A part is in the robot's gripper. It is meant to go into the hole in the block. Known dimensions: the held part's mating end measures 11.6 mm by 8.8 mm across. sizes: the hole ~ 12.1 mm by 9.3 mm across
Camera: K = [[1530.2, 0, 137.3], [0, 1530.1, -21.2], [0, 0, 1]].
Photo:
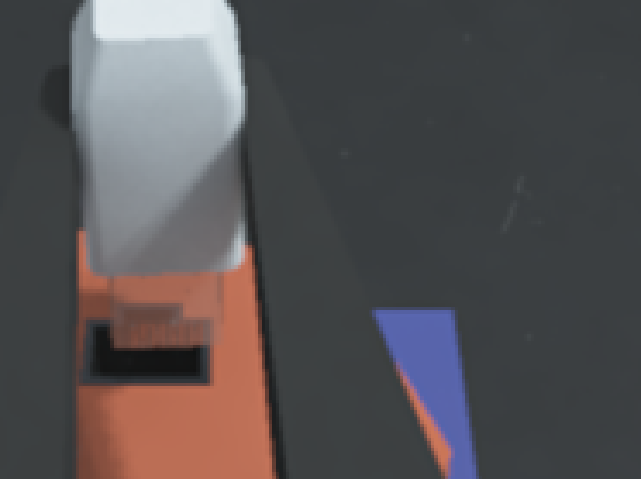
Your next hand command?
Turn the part 4 degrees clockwise, as seen from its back end. Move the part 0.24 cm left. Then guide it straight in.

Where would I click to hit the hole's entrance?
(146, 351)

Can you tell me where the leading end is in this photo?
(167, 323)

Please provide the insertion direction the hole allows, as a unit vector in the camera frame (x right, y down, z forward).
[0.05, 0.80, 0.59]

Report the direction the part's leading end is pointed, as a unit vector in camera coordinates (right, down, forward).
[0.04, 0.80, 0.60]

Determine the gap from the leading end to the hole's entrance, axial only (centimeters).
0.42 cm

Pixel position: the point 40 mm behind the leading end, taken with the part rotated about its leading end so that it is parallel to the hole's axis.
(148, 33)

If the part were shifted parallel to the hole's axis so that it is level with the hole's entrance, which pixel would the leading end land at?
(169, 349)

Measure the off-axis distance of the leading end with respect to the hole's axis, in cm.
0.25 cm
